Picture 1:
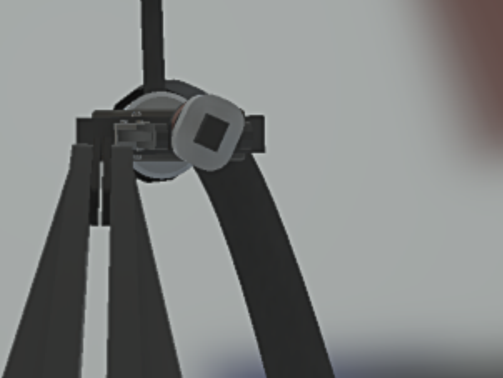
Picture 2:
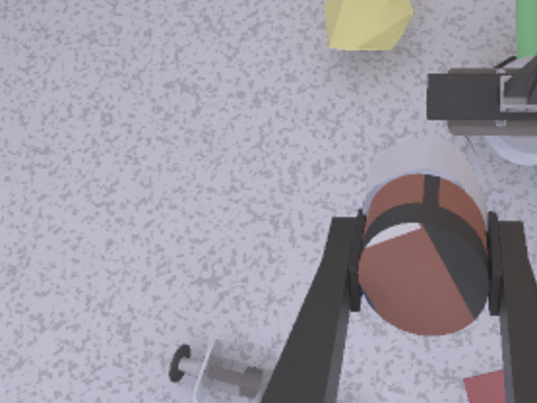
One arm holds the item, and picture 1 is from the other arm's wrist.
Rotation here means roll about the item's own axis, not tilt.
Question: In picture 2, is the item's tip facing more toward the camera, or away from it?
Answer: Away
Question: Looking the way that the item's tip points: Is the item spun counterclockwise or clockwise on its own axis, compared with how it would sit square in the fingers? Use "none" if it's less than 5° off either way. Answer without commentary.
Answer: Counterclockwise
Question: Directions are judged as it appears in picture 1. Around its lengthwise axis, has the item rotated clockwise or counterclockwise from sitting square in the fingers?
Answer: Clockwise
